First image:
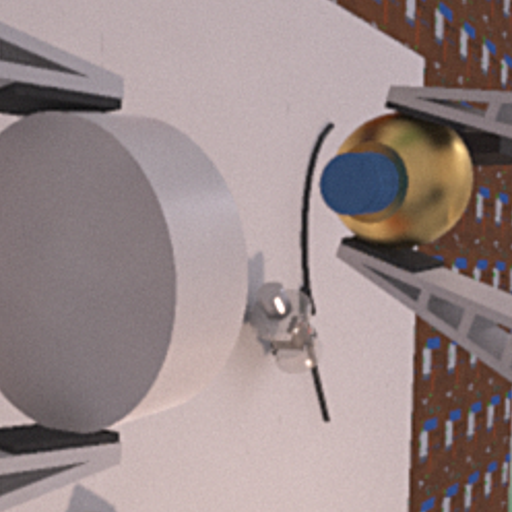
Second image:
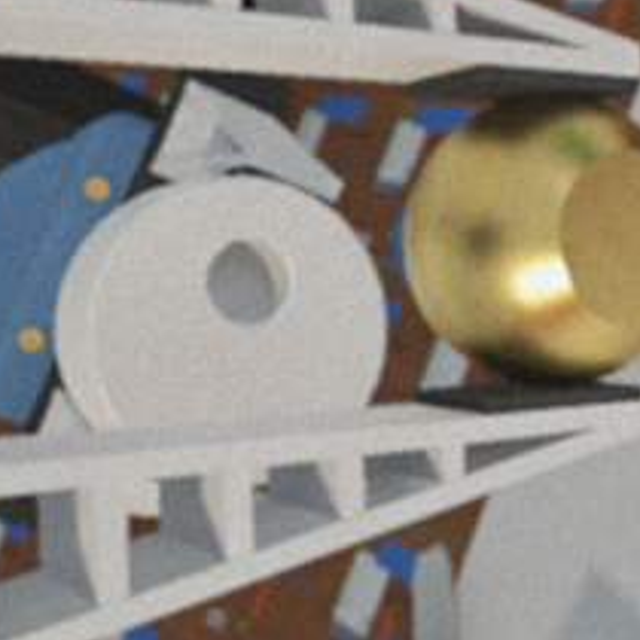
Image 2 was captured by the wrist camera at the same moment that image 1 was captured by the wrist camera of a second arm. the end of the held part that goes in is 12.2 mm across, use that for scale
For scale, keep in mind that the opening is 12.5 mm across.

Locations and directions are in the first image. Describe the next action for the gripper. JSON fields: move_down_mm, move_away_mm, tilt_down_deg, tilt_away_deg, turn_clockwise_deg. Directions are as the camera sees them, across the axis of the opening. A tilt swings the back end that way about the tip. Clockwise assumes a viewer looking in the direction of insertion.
{"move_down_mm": 3.2, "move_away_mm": 2.8, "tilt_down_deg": 0, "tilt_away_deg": 0, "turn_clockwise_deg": 0}
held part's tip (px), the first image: [345, 184]
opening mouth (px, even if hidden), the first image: [136, 219]
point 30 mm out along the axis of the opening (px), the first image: [251, 209]
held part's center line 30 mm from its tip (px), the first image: [415, 180]
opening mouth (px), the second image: [251, 281]
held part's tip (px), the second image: [439, 245]
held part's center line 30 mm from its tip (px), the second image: [599, 239]
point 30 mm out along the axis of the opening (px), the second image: [341, 281]
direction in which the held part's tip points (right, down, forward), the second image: [-0.61, -0.01, 0.80]
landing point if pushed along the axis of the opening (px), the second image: [241, 253]
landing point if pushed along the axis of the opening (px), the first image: [148, 196]
